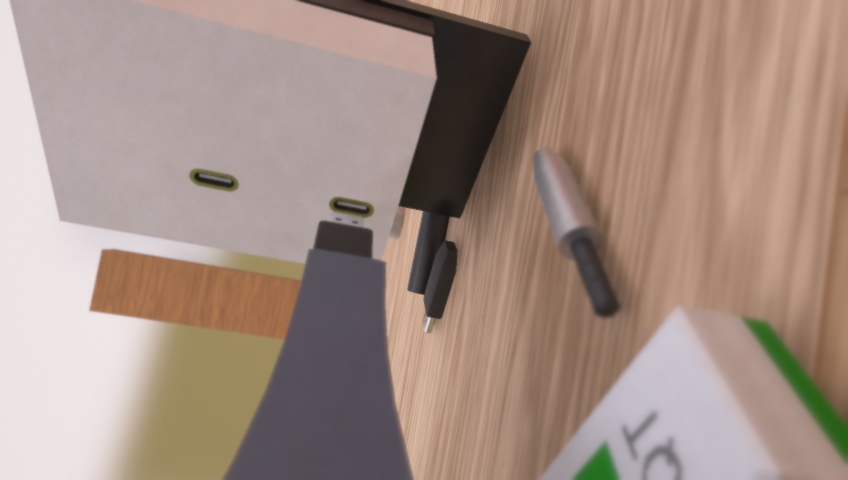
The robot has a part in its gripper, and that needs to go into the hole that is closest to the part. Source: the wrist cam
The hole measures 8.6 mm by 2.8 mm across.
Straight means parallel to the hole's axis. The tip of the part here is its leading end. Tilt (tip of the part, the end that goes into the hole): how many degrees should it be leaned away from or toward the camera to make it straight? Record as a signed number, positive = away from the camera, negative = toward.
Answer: -10°

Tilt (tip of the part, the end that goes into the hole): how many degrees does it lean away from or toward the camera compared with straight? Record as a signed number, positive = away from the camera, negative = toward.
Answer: 10°

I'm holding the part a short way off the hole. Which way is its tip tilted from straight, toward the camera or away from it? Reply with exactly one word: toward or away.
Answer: away

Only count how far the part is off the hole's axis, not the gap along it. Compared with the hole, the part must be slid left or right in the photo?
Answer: Right

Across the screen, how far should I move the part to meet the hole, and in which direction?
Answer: 0.8 mm to the right
